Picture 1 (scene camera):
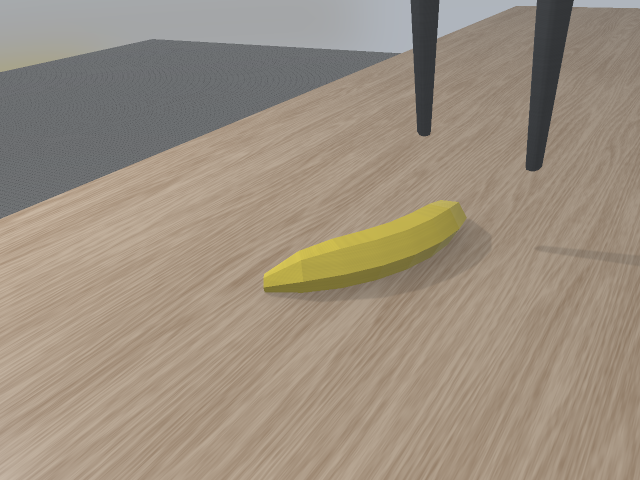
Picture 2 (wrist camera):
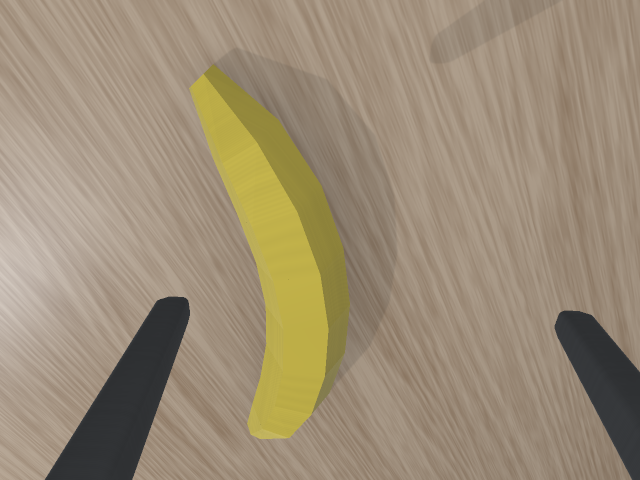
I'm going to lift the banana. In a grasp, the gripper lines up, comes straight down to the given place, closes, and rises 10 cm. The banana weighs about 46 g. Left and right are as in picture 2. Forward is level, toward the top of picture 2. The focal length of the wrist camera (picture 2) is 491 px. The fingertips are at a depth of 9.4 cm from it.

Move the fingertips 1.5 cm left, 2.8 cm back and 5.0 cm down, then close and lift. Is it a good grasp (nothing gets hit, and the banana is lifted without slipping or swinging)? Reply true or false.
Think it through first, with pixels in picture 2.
Open fingertips: (193, 273) and (420, 281)
Their height above the table: 0.9 cm
Way in: clear.
The fingers overlap it by 1.4 cm from their tips.
Width at the pads: 2.6 cm
Once gripped, the pads press on it about 10° from head-on.
Weight: about 46 g
Center of mass: (289, 303), 1.0 cm horizontally from the middle of where it's gripped
The pads can hold that.
Answer: true

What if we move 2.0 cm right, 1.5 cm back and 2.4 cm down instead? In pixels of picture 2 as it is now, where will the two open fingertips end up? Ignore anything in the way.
(302, 294) and (585, 304)

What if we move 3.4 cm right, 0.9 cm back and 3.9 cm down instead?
(356, 241) and (619, 250)

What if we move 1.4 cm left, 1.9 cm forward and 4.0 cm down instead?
(162, 139) and (453, 149)

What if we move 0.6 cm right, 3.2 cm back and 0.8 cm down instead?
(243, 390) and (536, 401)

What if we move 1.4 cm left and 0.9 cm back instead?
(127, 340) and (475, 353)

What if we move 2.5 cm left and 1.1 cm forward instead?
(43, 258) and (431, 272)
